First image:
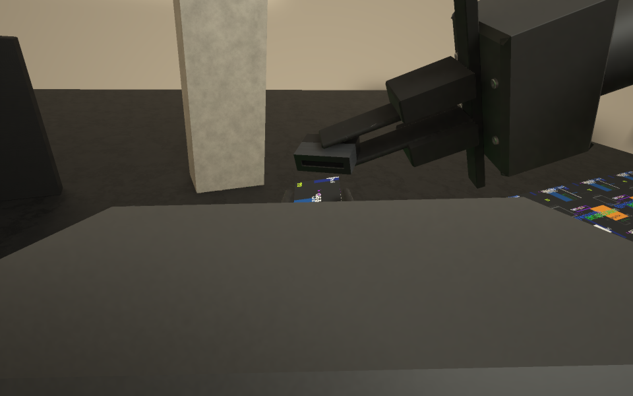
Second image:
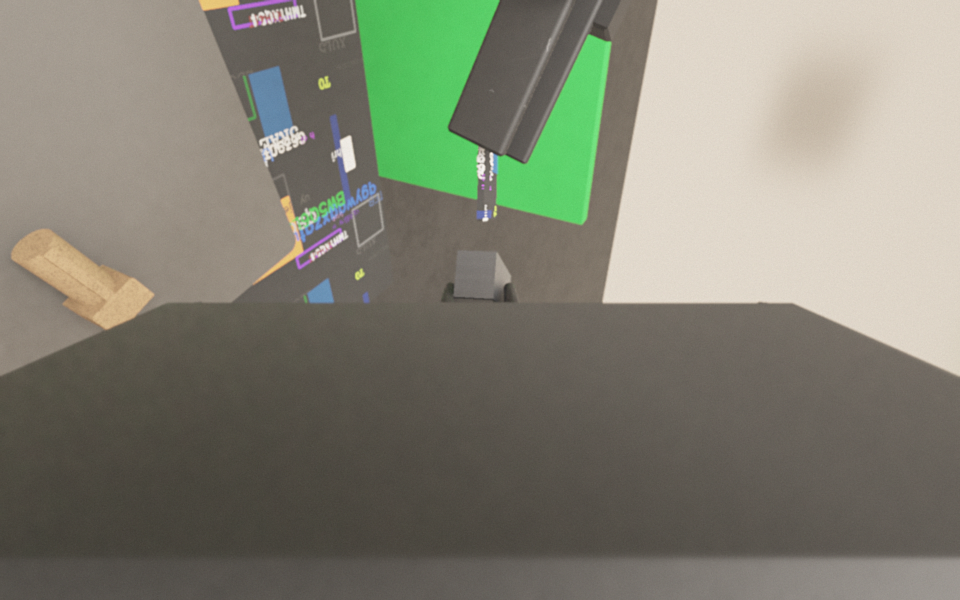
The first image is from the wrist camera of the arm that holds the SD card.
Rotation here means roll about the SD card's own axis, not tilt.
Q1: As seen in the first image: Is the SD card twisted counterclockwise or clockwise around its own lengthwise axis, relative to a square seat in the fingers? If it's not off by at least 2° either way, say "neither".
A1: counterclockwise
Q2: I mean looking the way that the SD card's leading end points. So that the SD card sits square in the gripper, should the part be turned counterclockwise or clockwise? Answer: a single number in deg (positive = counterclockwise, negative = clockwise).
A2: -8.0
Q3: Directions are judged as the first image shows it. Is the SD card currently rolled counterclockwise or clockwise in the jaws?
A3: counterclockwise
